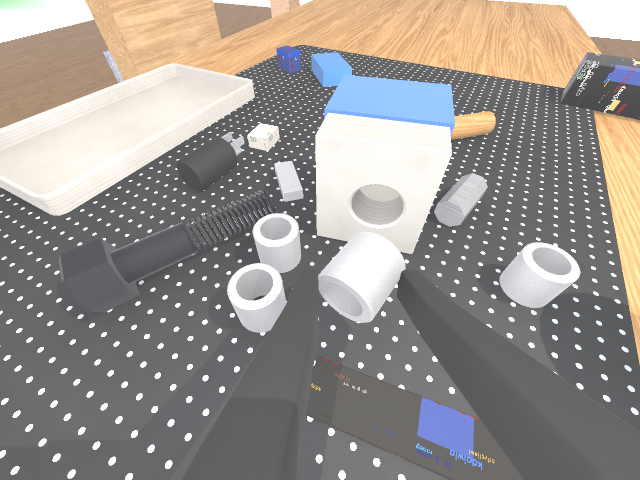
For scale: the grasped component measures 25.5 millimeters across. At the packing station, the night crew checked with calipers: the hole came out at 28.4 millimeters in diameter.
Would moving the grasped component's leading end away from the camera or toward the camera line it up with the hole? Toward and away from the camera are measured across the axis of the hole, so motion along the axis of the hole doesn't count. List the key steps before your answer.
Leading end at [376, 256], hole at [376, 207]
Gap along the axis ≈ 42.5 mm
Pushed straight in, it lands at [387, 192]
Its miss has a component of 16.5 px toward the camera
Scale that way ≈ 1.48 px/mm
Offset = 16.5 / 1.48 = 11.1 mm
So: Away
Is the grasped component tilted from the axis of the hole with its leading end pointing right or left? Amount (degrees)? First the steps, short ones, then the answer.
Leading end at [376, 256]
20 mm back along its center line: [350, 290]
If it were straight, that would be at [369, 297]
The difference has a component of 20.4 px left
At about 2.71 px/mm, that's 20.4 / 2.71 = 7.5 mm
Its back end leans asin(7.5 / 20) = 22° that way, so its leading end points right
So: Right, 22°
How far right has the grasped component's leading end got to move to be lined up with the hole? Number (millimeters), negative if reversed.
-4.2
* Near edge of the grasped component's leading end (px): [380, 235]
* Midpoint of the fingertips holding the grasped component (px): [358, 283]
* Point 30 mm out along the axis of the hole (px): [368, 249]
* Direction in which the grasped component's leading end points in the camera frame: [0.60, -0.61, 0.51]
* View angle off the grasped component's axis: 54°
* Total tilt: 22°
